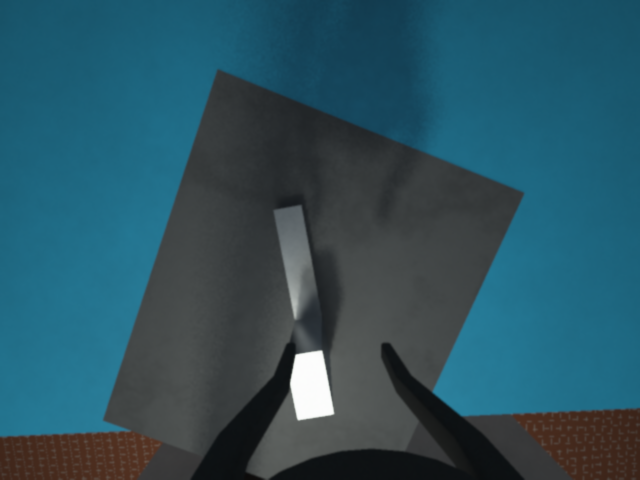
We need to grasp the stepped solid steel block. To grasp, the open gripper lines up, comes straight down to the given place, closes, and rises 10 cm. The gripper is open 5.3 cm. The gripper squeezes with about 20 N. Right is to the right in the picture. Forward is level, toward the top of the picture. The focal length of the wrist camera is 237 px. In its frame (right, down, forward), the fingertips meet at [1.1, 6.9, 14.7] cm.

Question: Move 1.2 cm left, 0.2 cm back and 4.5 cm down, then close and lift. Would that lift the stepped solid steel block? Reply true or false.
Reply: false
